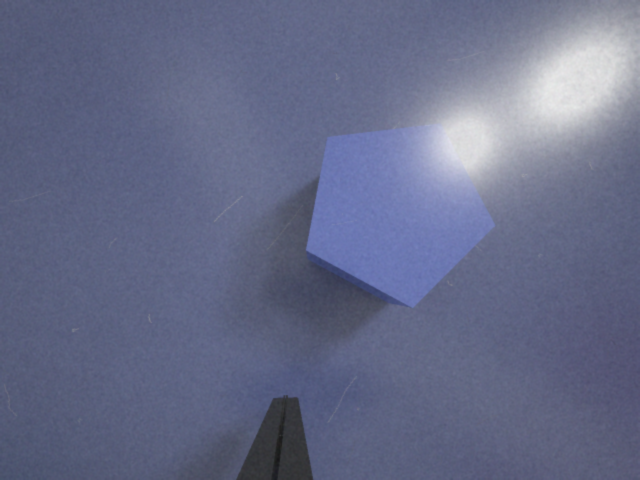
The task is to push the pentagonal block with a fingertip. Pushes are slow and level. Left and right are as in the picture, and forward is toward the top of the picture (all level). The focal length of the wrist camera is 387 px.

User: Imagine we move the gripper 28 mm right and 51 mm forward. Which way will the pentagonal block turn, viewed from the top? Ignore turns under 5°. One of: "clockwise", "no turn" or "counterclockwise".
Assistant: no turn

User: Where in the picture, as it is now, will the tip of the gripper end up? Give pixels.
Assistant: [365, 260]
